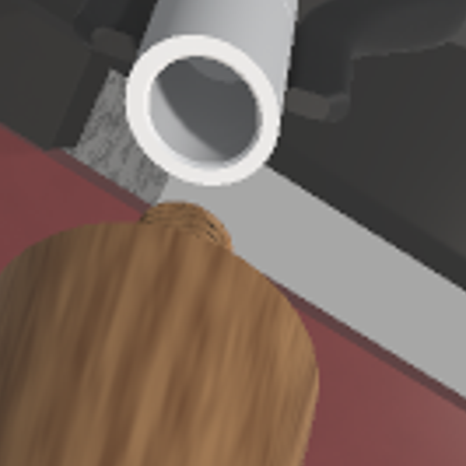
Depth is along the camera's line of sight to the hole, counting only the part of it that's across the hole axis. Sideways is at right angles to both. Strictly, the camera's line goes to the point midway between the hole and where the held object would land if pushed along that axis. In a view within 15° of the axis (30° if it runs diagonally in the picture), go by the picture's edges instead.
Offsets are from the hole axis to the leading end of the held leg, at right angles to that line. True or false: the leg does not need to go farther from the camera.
True

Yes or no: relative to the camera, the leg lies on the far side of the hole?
Yes
